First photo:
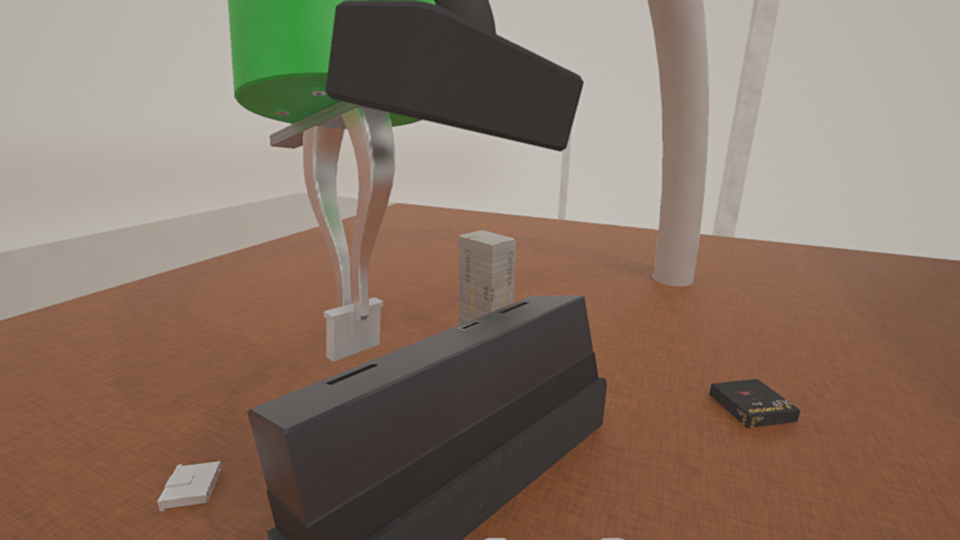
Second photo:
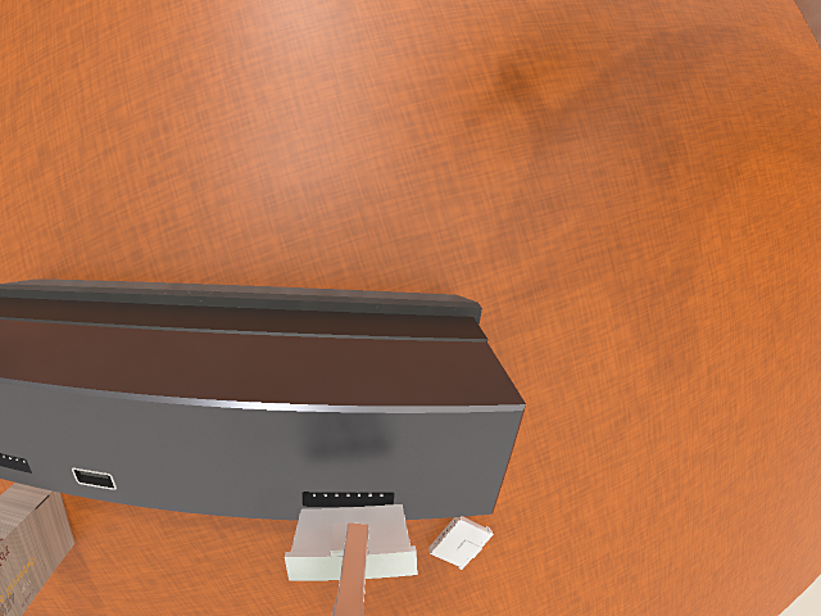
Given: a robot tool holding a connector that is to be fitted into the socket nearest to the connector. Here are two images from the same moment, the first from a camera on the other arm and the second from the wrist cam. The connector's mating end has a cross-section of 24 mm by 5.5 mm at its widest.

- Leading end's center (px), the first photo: (353, 350)
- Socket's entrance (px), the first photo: (352, 373)
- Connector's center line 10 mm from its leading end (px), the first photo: (354, 330)
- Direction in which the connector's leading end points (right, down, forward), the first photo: [-0.11, 0.94, 0.32]
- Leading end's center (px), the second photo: (352, 516)
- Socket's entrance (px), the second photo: (348, 499)
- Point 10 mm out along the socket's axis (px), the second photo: (350, 528)
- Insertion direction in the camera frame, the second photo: [-0.15, -0.39, 0.91]
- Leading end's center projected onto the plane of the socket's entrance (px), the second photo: (350, 482)
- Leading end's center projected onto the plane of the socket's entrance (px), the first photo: (359, 376)
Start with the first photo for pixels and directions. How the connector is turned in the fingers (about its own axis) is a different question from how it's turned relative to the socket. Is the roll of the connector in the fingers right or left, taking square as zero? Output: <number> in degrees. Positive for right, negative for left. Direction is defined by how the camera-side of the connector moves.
7
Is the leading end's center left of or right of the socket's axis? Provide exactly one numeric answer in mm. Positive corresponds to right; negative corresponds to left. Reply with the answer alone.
2.6
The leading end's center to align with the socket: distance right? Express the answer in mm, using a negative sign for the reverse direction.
-2.6
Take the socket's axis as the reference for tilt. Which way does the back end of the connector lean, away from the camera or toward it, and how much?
Toward the camera, 17 degrees.
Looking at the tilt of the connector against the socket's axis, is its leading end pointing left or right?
Left
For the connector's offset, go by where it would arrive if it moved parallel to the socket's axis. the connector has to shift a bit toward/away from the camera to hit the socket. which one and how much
away, 6.2 mm
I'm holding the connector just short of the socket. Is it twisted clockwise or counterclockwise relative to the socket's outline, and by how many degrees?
Counterclockwise, 6 degrees.
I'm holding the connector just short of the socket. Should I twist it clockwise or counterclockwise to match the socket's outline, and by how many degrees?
Clockwise, 6 degrees.
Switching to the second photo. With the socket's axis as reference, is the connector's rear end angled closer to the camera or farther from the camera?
Closer
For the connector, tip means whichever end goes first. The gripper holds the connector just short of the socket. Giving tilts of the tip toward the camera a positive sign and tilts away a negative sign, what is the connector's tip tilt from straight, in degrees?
-20°
